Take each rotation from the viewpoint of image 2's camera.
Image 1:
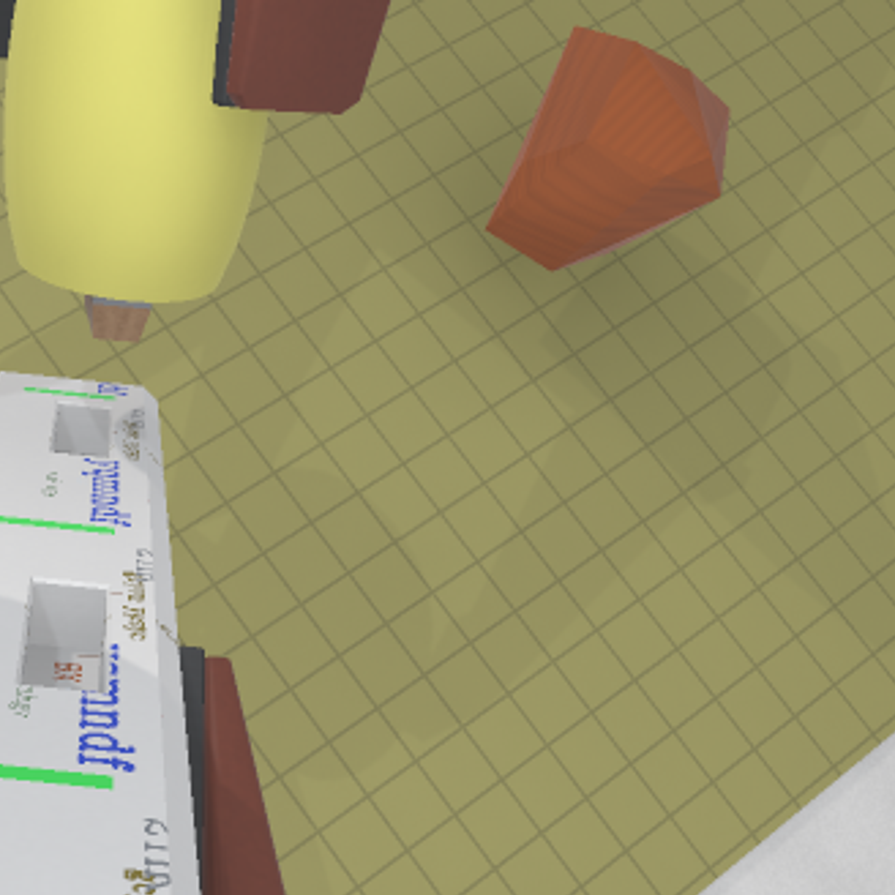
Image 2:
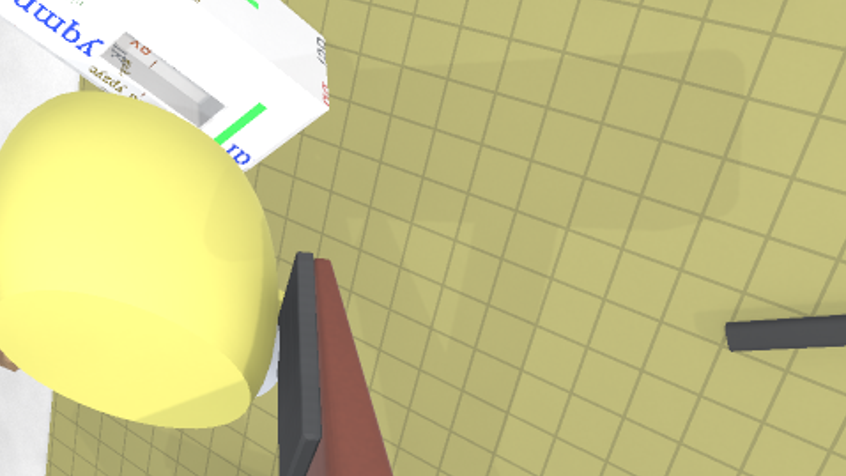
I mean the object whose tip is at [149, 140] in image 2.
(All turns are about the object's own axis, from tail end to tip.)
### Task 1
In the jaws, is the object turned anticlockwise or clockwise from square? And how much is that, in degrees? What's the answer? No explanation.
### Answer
31 degrees clockwise
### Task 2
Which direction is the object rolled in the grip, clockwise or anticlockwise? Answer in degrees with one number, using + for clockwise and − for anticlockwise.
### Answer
31
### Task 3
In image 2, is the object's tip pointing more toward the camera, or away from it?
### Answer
Away
